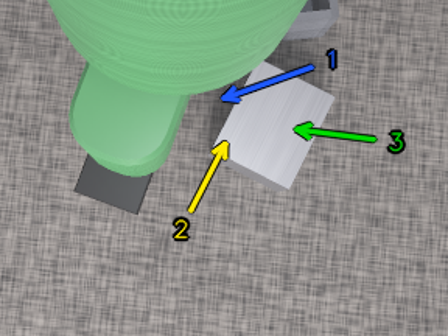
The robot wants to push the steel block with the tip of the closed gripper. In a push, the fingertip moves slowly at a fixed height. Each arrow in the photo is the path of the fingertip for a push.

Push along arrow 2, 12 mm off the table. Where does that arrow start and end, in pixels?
From (190, 210) to (225, 143)

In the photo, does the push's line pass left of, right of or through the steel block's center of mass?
Left of it

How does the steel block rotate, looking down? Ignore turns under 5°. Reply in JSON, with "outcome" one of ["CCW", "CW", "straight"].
{"outcome": "CW"}
